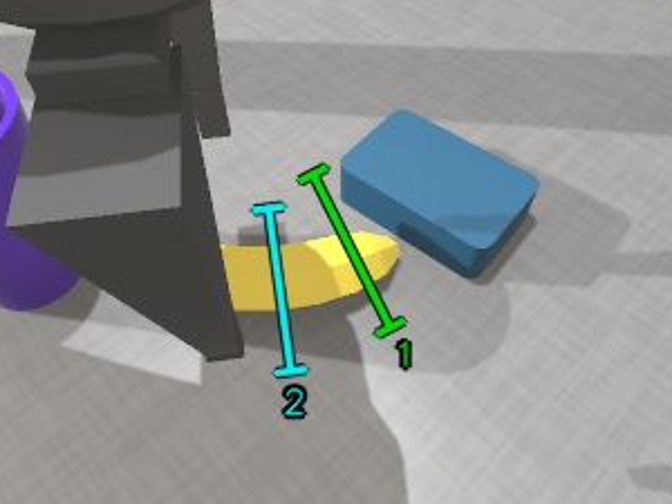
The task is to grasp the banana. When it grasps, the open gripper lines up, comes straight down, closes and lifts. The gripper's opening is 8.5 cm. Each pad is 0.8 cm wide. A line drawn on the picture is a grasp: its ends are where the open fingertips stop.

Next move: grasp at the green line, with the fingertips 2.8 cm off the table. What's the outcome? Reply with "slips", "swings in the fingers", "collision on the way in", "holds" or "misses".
misses
